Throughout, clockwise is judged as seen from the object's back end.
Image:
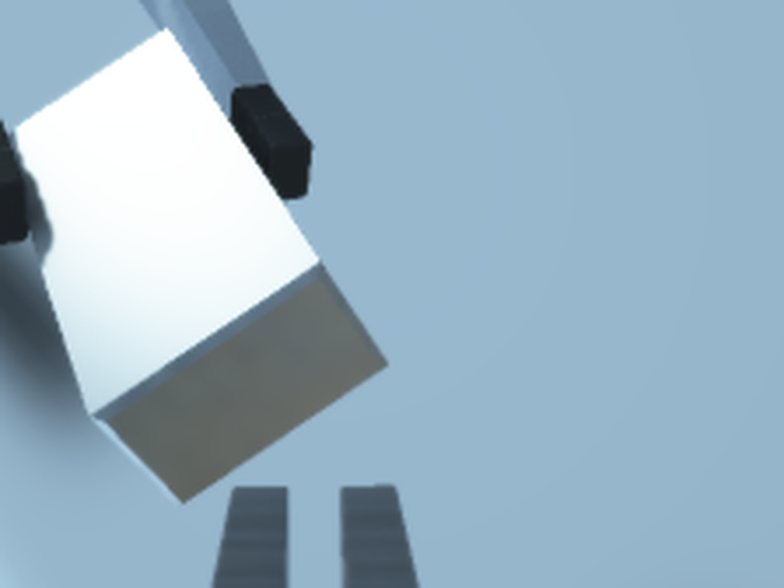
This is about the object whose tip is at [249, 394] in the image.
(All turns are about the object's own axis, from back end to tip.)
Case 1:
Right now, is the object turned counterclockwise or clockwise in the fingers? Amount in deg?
31.5 degrees clockwise
